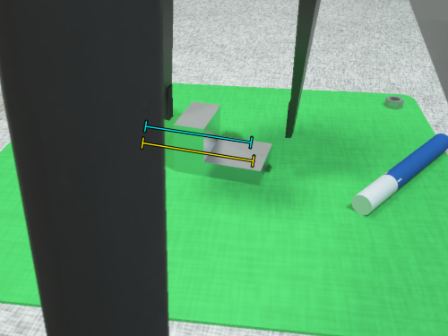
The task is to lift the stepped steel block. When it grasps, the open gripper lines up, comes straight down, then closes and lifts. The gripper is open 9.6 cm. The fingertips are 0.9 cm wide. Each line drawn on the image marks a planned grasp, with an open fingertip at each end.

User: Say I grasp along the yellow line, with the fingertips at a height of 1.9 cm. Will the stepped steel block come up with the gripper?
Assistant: Yes
